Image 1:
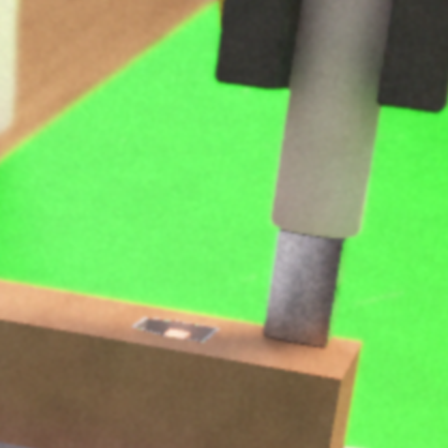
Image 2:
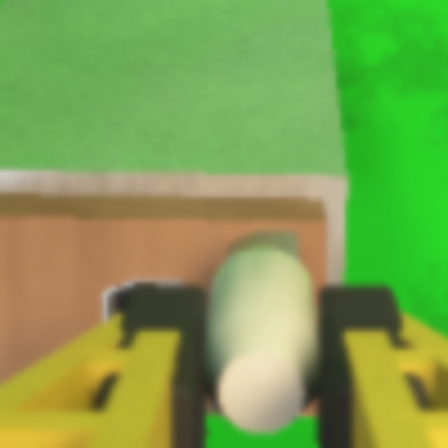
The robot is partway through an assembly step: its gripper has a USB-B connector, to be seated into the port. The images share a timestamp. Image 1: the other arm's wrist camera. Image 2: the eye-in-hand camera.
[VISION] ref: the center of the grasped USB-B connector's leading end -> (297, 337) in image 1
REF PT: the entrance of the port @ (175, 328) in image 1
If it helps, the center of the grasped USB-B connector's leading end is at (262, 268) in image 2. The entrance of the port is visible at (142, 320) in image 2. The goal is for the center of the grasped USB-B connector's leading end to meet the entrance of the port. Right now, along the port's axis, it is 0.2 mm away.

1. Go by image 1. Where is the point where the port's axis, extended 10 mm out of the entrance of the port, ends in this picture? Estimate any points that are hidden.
(187, 237)
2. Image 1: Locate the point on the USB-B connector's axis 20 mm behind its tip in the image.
(326, 156)
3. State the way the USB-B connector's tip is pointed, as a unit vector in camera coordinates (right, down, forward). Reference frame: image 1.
[-0.13, 0.95, 0.28]
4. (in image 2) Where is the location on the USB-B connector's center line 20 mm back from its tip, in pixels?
(261, 318)
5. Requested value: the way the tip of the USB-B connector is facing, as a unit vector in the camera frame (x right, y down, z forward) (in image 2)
[0.00, -0.23, 0.97]
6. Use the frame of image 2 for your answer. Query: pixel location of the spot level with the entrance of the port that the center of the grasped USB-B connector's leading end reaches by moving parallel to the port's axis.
(262, 267)
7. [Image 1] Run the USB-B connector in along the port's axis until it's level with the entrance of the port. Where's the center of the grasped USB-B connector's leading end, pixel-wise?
(297, 338)
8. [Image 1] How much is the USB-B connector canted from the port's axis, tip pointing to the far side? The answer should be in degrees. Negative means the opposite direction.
0
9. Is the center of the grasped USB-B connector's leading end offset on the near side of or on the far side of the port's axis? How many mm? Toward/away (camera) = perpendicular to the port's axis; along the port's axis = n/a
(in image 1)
4.1 mm to the far side
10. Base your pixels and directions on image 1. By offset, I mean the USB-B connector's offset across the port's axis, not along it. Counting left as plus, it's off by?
-13.5 mm
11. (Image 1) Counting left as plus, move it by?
13.5 mm
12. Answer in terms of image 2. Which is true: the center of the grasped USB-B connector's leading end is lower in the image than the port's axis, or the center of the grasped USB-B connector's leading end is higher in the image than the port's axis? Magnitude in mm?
5.9 mm higher
